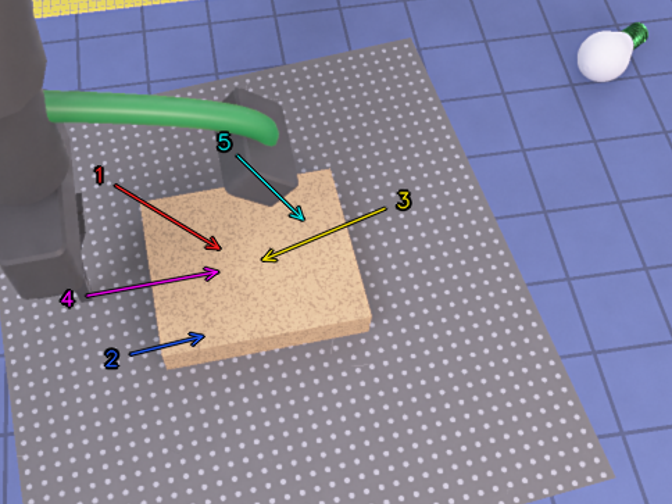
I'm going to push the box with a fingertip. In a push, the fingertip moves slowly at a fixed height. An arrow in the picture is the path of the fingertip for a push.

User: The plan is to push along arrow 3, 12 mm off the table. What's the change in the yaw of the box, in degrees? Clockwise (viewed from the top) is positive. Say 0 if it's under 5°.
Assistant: 0

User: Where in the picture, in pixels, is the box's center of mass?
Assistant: (251, 265)

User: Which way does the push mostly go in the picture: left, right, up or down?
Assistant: left

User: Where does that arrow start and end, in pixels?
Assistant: From (385, 208) to (263, 259)
